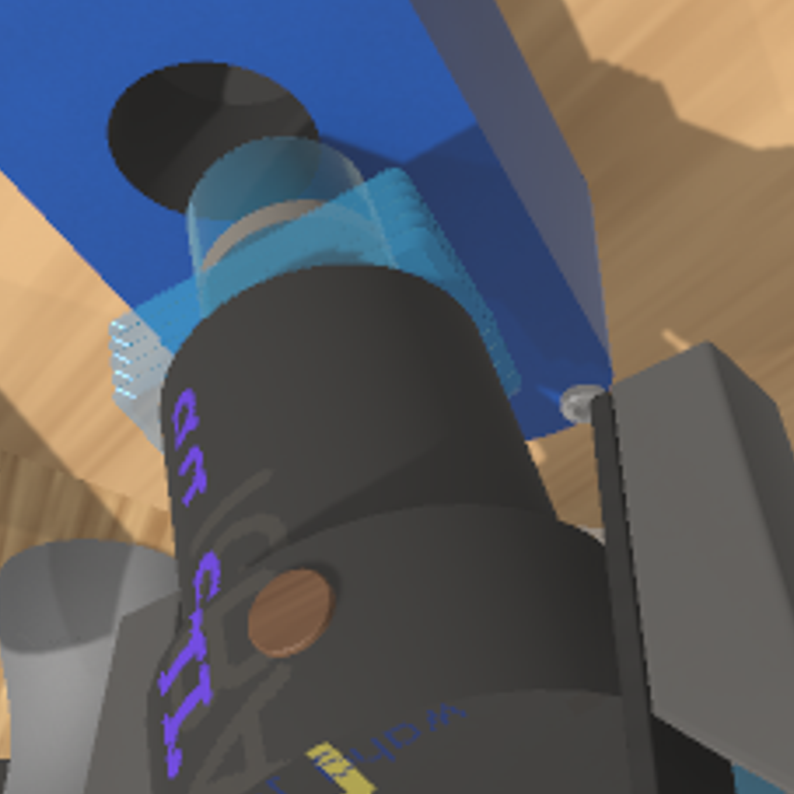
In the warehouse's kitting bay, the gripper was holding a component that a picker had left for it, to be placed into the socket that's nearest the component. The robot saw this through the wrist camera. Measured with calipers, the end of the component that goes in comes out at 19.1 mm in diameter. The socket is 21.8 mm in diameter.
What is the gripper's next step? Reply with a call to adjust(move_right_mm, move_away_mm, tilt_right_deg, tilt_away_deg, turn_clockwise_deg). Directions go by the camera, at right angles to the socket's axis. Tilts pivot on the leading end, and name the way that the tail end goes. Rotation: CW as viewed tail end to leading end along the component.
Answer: adjust(-7.3, -4.7, -11, 13, 0)
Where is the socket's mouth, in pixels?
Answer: (214, 145)
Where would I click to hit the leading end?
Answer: (278, 212)
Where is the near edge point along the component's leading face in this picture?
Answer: (285, 136)
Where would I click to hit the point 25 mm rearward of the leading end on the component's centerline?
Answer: (319, 365)
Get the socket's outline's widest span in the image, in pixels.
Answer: 215 px
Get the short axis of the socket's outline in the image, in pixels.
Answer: 156 px
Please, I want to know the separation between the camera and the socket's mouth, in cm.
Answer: 14.0 cm
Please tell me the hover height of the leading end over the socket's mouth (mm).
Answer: 3.7 mm
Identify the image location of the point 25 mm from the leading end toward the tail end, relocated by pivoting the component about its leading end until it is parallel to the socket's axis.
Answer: (260, 405)
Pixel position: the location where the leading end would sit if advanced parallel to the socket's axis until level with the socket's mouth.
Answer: (280, 187)
